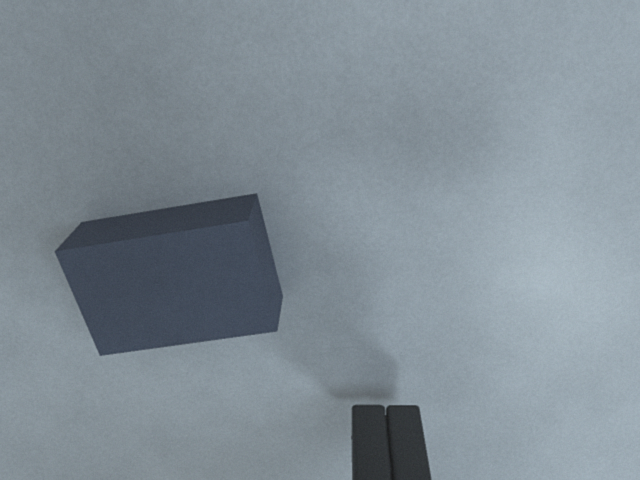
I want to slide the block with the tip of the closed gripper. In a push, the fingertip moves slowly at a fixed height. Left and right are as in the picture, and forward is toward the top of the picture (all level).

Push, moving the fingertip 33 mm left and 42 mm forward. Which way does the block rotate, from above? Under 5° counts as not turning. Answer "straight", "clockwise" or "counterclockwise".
counterclockwise
